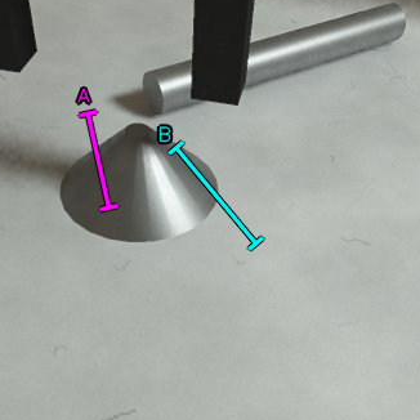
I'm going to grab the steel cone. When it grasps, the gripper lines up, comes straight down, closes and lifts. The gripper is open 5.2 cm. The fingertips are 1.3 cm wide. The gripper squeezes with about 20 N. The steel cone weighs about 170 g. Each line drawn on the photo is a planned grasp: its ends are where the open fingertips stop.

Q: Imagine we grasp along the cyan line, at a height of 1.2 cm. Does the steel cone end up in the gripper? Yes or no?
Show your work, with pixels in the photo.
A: Open fingertips: (176, 147) and (255, 243)
Way in: a finger hits the steel cone at (158, 133).
Answer: No
